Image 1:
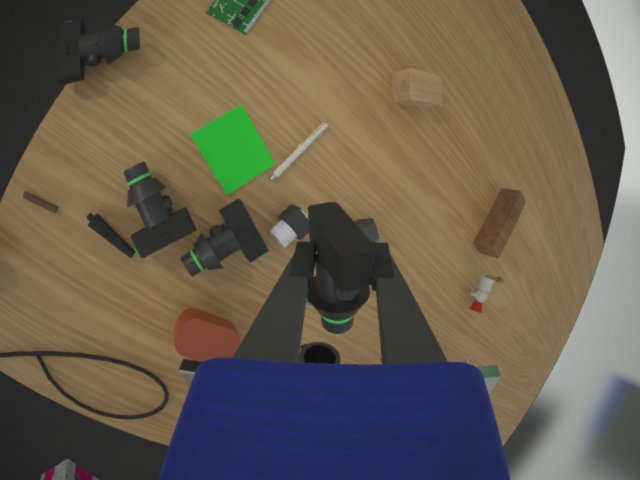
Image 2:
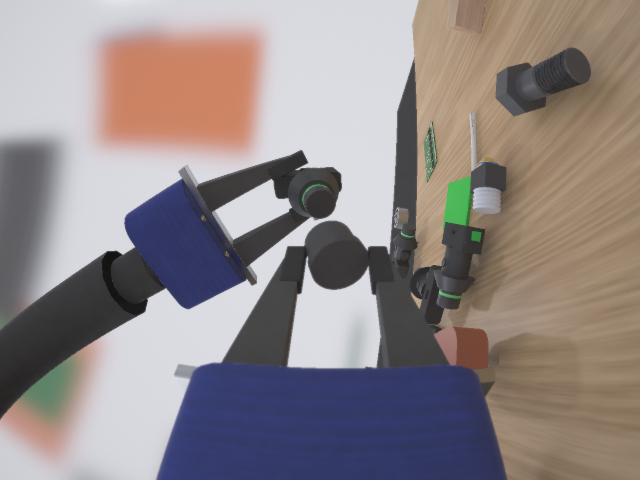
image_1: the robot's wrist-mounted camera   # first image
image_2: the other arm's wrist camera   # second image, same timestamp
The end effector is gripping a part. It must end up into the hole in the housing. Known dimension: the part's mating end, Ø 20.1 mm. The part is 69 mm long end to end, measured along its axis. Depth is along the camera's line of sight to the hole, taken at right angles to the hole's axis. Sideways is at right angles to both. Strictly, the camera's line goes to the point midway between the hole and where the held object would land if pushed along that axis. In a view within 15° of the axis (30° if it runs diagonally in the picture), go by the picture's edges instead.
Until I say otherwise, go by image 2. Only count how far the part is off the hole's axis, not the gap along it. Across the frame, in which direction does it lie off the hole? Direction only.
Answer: right
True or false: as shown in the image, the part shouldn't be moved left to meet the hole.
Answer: False
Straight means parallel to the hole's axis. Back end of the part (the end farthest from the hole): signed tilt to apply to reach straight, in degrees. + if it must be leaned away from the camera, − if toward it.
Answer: -7°
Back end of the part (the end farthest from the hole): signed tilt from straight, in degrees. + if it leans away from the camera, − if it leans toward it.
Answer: 7°
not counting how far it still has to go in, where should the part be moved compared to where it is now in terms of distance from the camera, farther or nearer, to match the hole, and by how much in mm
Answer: farther, 7.3 mm
